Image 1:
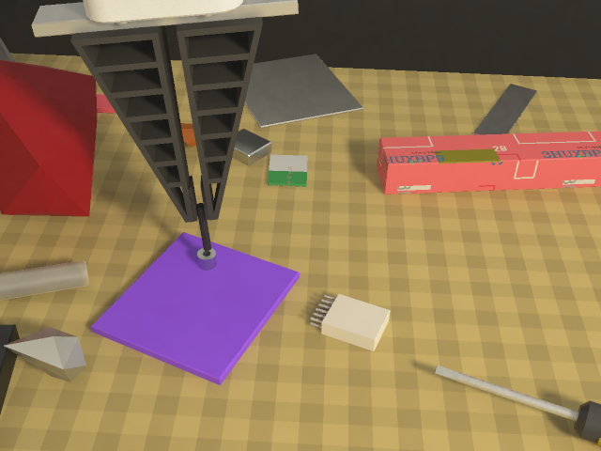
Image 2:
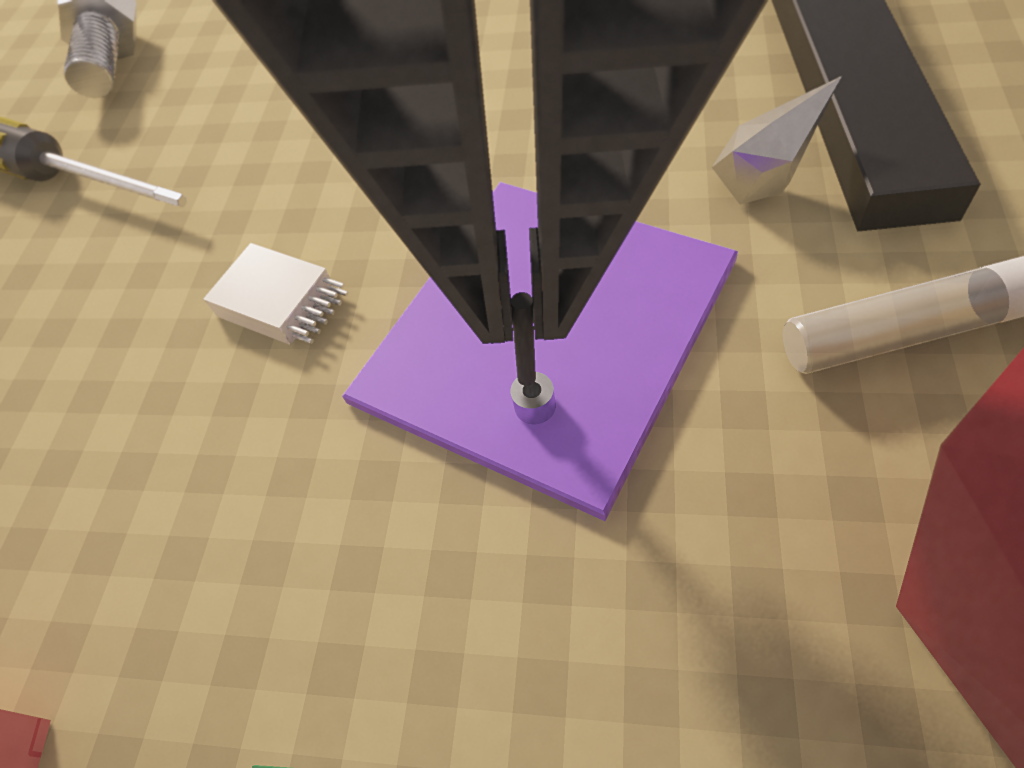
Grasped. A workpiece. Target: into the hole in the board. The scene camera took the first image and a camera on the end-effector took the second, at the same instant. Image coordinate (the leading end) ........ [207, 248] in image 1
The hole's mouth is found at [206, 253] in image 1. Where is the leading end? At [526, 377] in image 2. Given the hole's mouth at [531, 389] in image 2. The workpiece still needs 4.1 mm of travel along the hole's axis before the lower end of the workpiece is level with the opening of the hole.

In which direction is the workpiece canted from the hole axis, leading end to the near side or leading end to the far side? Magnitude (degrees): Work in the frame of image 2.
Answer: Far side, 1 degree
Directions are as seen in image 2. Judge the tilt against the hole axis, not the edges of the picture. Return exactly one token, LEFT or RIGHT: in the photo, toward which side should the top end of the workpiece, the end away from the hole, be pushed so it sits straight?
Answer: LEFT
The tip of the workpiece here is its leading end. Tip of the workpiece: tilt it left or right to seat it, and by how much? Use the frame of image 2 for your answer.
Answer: Right by 4°
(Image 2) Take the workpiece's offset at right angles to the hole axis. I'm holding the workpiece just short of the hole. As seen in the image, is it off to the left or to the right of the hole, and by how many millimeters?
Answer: To the left, 0.6 mm
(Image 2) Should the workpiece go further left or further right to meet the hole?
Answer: right
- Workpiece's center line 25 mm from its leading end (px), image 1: [201, 210]
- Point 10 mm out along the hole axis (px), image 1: [205, 238]
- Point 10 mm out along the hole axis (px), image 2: [527, 365]
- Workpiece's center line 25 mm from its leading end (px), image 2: [522, 310]
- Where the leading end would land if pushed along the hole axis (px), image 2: [528, 387]
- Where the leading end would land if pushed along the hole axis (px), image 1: [207, 254]
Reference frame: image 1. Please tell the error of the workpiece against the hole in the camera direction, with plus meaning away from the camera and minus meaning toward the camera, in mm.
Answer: -0.8 mm
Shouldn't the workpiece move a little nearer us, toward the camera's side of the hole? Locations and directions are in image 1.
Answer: No
